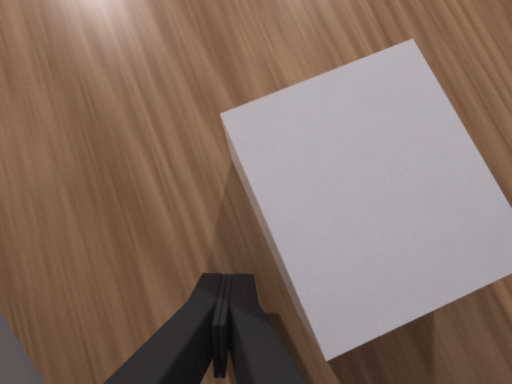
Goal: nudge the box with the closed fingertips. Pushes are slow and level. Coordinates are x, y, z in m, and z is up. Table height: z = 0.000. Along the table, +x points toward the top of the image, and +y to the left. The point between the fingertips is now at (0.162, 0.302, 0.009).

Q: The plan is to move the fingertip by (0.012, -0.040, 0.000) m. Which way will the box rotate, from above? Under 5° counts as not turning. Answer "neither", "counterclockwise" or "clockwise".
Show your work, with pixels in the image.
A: The push goes from (227, 296) to (324, 265).
In the image, it goes mostly right.
The center of mass is at (347, 196). Projected to the push's height, it's at (335, 201).
The push's line passes below the center of mass.
Pushing right, below the center of mass, turns it counterclockwise.
Answer: counterclockwise
